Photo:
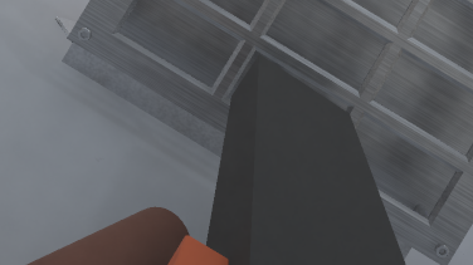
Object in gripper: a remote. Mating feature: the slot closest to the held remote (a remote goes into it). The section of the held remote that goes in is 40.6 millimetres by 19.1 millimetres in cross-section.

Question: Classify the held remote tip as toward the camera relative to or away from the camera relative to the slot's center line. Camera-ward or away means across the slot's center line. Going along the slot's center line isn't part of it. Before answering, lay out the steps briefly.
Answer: Leading end at (290, 103), slot at (287, 103)
Gap along the axis ≈ 18.1 mm
Pushed straight in, it lands at (287, 89)
Its miss has a component of 13.4 px toward the camera
Scale that way ≈ 2.45 px/mm
Offset = 13.4 / 2.45 = 5.5 mm
Answer: toward
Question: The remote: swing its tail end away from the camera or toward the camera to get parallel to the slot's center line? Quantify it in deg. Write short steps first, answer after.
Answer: If it were straight, the remote would be seen about 18° from end-on
It's seen about 19° from end-on
Its tail end leans 19 - 18 = 1° away from the camera, so its leading end points toward the camera
Answer: toward, 1°
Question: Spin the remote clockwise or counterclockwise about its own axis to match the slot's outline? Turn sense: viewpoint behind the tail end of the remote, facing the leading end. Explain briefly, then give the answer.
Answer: Across its leading end, its midline runs from (247, 75) to (332, 131)
Matched to the slot, that would run from (246, 77) to (333, 130)
So it's rolled about 2° clockwise
Answer: counterclockwise
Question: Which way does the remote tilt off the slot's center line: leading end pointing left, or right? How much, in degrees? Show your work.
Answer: Leading end at (290, 103)
50 mm back along its center line: (296, 160)
If it were straight, that would be at (300, 157)
The difference has a component of 4.2 px left
At about 3.35 px/mm, that's 4.2 / 3.35 = 1.3 mm
Its tail end leans asin(1.3 / 50) = 1° that way, so its leading end points right
Answer: right, 1°
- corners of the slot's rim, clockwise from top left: (255, 50), (349, 107), (319, 155), (226, 98)
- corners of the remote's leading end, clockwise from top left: (260, 57), (345, 113), (320, 150), (235, 94)
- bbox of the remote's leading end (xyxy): [235, 57, 345, 150]
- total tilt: 2°
